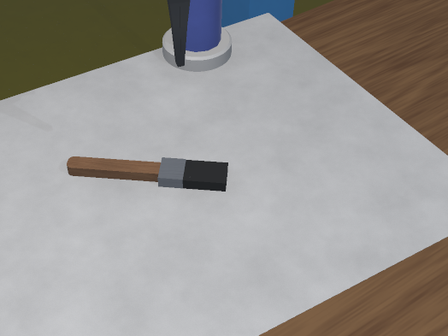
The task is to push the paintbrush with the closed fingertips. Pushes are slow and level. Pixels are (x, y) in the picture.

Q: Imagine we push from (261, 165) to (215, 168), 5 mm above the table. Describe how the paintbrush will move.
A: It slides along with almost no turn.
